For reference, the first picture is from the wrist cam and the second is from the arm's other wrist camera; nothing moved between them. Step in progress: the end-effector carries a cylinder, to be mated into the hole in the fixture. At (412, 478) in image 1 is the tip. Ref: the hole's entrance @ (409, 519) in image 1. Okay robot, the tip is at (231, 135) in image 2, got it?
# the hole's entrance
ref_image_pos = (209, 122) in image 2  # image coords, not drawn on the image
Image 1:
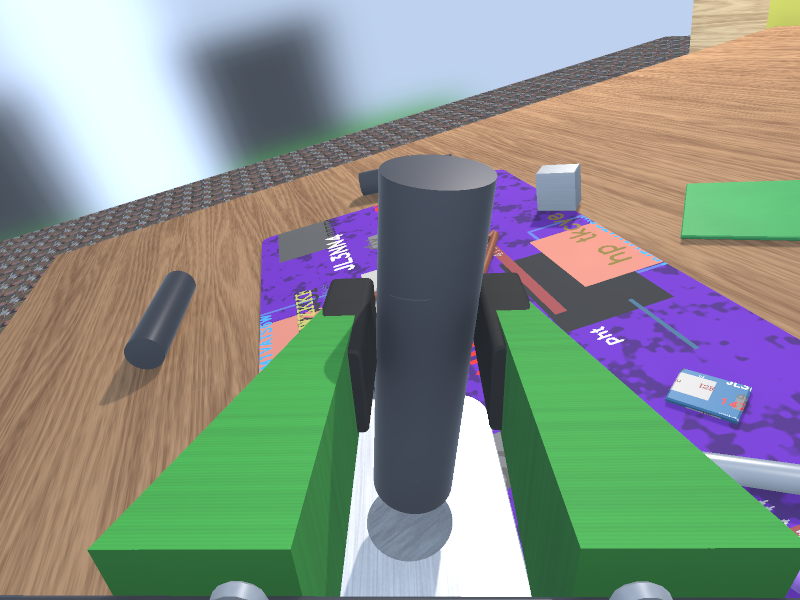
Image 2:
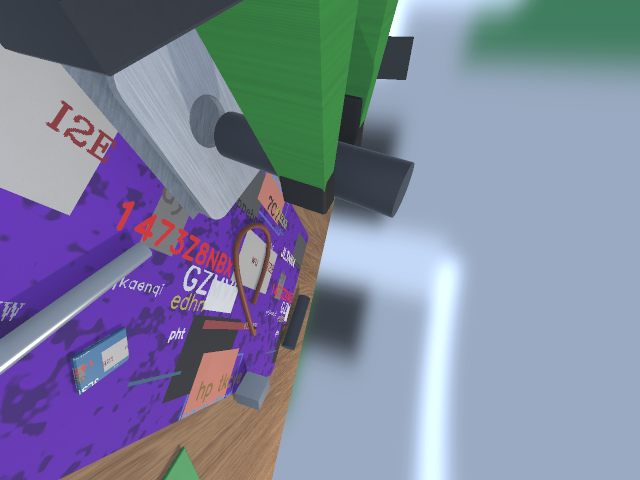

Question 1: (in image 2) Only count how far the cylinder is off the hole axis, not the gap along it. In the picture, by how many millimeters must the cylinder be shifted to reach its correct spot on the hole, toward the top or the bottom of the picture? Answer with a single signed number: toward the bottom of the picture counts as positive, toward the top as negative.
-3.8 mm
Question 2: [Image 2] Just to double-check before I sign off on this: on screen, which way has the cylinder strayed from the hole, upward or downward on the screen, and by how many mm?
Downward, 3.8 mm
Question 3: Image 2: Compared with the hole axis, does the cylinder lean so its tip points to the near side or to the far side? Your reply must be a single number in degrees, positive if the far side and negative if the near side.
+4
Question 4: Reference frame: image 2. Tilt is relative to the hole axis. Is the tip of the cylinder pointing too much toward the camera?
No
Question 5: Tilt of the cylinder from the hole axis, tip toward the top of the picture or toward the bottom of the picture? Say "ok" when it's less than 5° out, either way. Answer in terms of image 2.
ok
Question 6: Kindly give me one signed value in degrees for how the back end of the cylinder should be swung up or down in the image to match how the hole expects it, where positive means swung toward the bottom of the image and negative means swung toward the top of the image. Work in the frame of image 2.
-3°
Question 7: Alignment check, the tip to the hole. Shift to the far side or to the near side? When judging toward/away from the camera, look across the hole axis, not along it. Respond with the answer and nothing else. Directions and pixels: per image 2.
near side
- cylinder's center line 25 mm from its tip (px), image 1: (418, 414)
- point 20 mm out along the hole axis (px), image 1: (406, 473)
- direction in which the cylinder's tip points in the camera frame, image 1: [-0.03, 0.85, 0.53]
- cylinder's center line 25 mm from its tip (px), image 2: (272, 148)
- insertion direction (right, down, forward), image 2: [-0.91, -0.31, 0.28]
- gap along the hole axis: 13.0 mm
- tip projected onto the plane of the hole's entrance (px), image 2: (210, 130)
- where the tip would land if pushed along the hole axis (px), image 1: (414, 508)
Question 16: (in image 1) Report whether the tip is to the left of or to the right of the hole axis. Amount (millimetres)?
1.7 mm right
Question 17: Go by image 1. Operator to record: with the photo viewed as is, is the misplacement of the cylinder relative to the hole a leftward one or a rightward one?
Rightward
